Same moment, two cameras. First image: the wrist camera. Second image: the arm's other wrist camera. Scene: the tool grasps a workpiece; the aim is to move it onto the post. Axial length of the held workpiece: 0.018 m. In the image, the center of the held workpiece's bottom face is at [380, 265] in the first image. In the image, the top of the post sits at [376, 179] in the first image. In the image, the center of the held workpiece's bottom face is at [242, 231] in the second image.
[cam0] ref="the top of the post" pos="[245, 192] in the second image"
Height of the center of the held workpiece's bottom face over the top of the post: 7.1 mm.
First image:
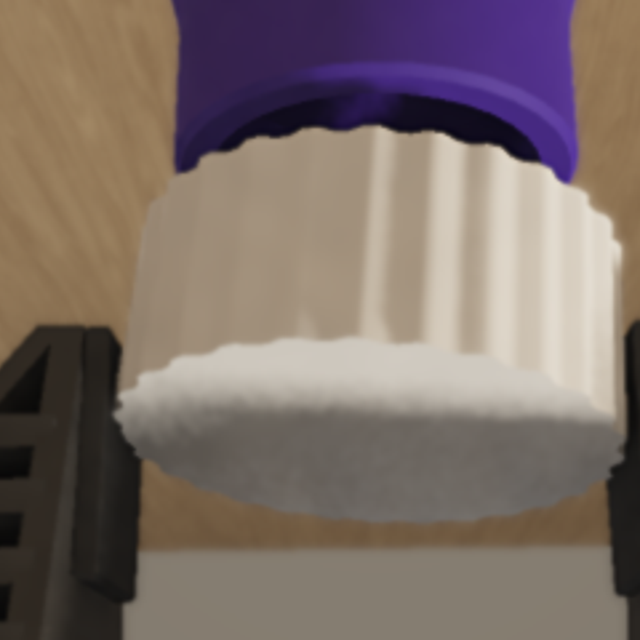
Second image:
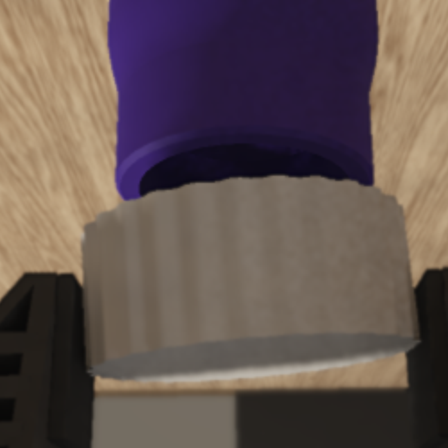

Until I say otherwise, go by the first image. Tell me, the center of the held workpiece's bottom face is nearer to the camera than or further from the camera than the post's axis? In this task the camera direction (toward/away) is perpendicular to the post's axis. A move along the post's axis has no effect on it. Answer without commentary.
Further
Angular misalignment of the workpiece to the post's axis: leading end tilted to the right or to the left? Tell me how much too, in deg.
Right, 4°
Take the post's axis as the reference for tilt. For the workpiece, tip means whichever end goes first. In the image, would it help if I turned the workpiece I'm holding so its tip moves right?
No
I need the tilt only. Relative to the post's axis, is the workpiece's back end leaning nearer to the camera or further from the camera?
Nearer
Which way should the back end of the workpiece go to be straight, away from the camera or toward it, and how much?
Away from the camera, 6 degrees.
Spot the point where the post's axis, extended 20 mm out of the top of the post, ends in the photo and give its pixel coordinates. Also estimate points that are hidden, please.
[379, 389]
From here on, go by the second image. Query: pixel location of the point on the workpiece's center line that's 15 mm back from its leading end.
[252, 340]
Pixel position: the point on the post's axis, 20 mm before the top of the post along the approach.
[246, 329]
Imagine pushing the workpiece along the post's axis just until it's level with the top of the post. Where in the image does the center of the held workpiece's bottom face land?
[242, 183]
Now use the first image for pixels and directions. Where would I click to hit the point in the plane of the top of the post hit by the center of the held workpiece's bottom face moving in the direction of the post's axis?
[379, 195]
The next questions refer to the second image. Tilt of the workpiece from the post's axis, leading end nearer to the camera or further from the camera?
Nearer
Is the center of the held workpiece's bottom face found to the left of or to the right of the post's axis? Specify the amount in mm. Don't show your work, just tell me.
0 mm
